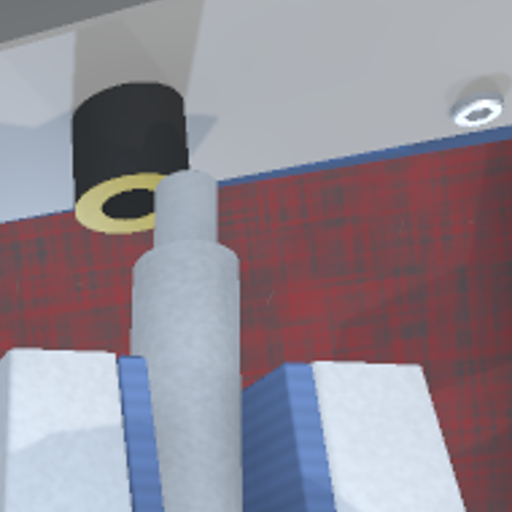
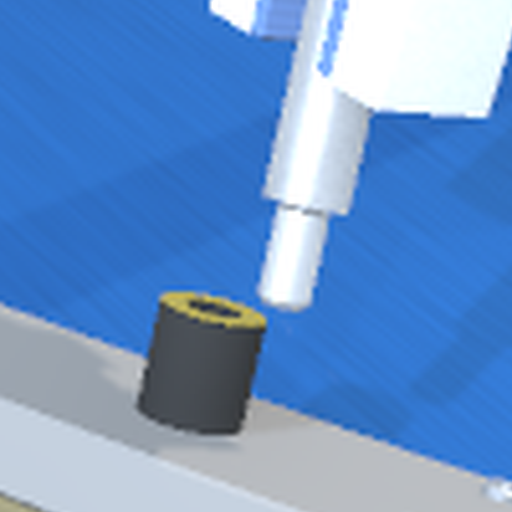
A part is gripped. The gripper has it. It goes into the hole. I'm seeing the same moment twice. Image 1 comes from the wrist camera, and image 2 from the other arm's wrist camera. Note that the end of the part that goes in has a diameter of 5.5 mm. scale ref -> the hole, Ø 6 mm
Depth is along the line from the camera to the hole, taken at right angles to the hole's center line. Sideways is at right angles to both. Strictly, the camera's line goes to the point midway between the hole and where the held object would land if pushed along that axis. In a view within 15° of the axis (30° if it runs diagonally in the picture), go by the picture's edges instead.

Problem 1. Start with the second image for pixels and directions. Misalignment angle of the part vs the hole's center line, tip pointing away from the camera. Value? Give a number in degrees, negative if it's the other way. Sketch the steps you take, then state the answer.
If it were straight, the part would be seen about 77° from end-on
It's seen about 85° from end-on
Its rear end leans 85 - 77 = 8° away from the camera, so its tip points toward the camera
=> -8

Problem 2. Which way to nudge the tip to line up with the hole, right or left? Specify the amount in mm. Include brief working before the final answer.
Tip at [281, 307], hole at [214, 309]
Gap along the axis ≈ 1.5 mm
Pushed straight in, it lands at [278, 320]
Its miss has a component of 65.6 px right
Scale that way ≈ 9.67 px/mm
Offset = 65.6 / 9.67 = 6.8 mm
=> left, 6.8 mm

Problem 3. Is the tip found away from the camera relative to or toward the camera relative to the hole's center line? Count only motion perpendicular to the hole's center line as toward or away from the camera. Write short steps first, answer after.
The second image: tip at [281, 307], hole at [214, 309]
The first image: tip at [185, 182], hole at [131, 204]
Let g be the gap along the axis, d the offset away from the second image's camera, and s the offset to the right in the second image
s ≈ 6.8 mm
In the second image it looks 1.8 mm out along the axis: 0.97 g + 0.22 d = 1.8
In the first image it looks -1.5 mm out along the axis: 0.84 g - 0.47 d - 0.27 s = -1.5
Solving: g = 1.4 mm, d = 1.9 mm
=> away
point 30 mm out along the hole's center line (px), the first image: [147, 456]
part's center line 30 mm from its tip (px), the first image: [183, 434]
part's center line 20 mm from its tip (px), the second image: [324, 120]
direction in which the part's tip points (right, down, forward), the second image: [-0.22, 0.97, -0.13]
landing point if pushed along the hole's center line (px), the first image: [184, 170]
